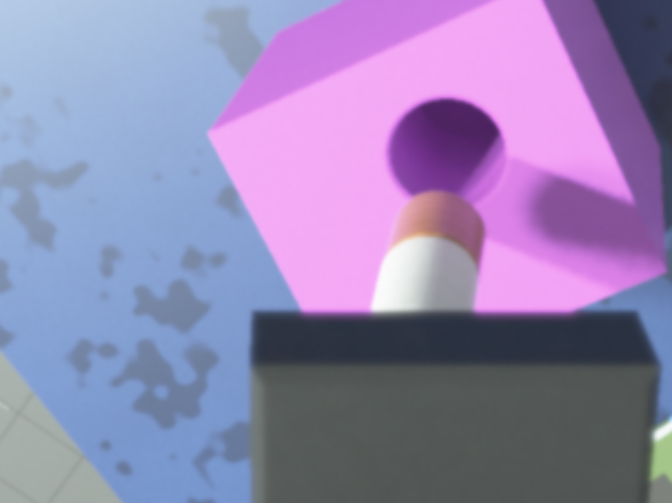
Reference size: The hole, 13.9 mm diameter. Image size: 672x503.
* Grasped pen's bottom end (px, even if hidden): (439, 229)
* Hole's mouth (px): (447, 155)
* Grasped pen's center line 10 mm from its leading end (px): (431, 273)
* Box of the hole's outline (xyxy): [389, 98, 506, 210]
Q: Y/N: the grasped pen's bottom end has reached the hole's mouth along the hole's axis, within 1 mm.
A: No
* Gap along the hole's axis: 13 mm
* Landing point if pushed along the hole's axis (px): (449, 191)
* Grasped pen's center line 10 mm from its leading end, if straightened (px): (431, 262)
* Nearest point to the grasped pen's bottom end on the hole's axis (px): (437, 191)
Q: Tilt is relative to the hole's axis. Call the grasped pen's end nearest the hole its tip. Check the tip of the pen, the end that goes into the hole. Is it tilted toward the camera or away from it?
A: Toward the camera
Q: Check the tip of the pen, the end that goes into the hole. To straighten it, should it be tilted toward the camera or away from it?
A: Away from it
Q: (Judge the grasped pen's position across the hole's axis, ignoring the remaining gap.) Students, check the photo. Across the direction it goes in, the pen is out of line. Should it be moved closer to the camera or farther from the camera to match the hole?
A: Closer
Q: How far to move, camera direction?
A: 4 mm toward the camera.
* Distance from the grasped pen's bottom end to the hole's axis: 5 mm
